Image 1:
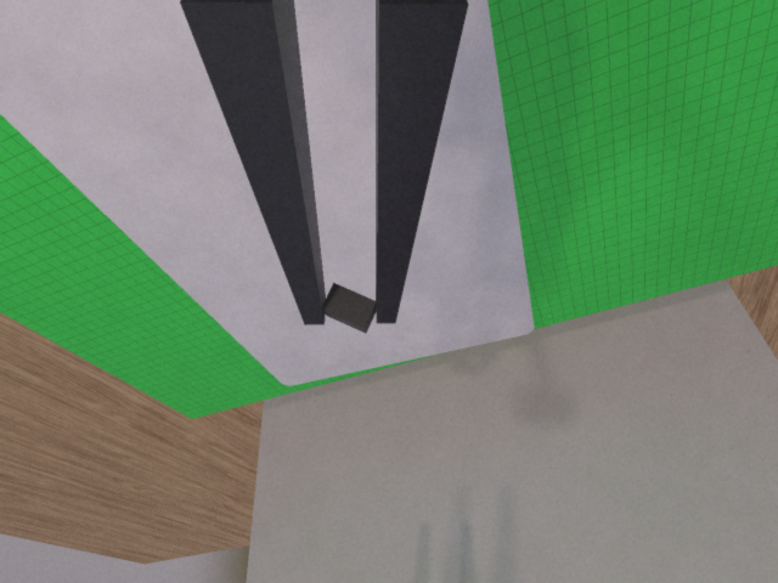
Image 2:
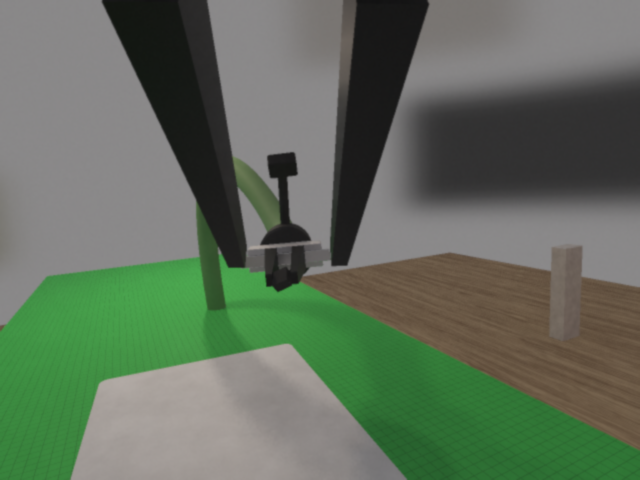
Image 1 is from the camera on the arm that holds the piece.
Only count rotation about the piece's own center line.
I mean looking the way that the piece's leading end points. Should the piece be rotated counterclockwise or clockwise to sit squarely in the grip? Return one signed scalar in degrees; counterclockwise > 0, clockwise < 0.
25.2

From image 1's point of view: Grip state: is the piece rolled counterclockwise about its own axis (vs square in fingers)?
No
